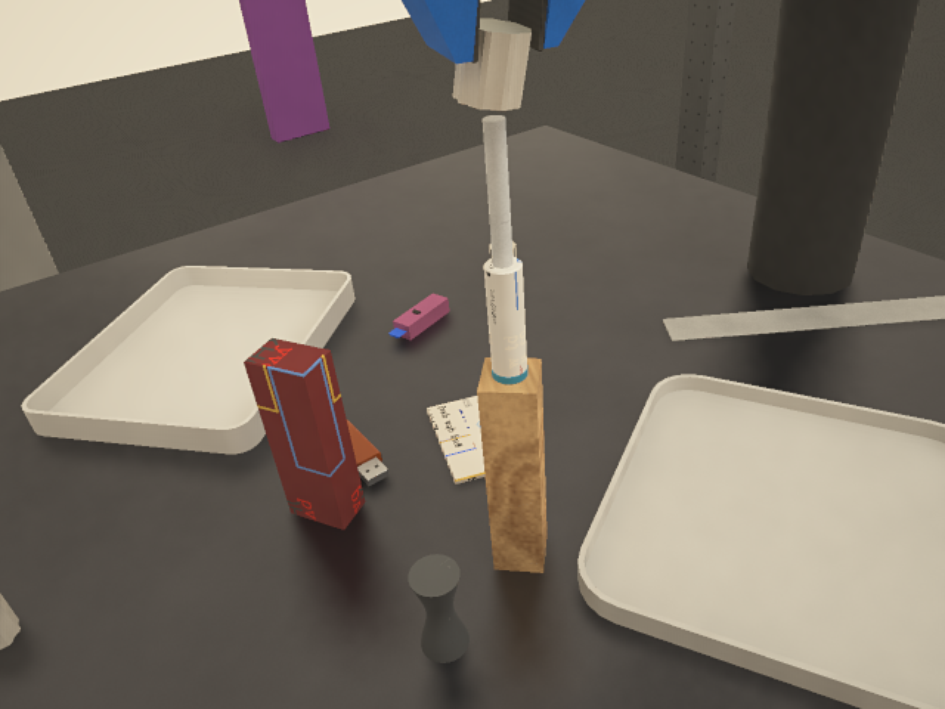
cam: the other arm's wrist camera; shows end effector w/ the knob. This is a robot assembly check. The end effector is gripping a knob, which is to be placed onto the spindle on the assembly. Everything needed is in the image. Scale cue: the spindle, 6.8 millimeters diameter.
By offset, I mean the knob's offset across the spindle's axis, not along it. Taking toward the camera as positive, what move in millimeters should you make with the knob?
-6 mm

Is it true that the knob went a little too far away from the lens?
No

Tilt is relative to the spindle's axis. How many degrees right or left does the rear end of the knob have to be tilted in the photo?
11° left.

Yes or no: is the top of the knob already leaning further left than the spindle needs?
no
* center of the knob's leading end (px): x=487, y=101
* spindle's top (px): x=493, y=118
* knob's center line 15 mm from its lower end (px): x=494, y=45
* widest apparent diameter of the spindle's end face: 23 px
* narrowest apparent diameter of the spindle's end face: 7 px
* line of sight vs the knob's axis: 75°
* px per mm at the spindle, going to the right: 3.4
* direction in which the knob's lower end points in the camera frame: [-0.11, 0.82, 0.56]
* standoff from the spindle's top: 7 mm
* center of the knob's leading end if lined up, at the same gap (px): x=492, y=95
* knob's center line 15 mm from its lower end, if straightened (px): x=483, y=45
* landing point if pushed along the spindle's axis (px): x=488, y=124
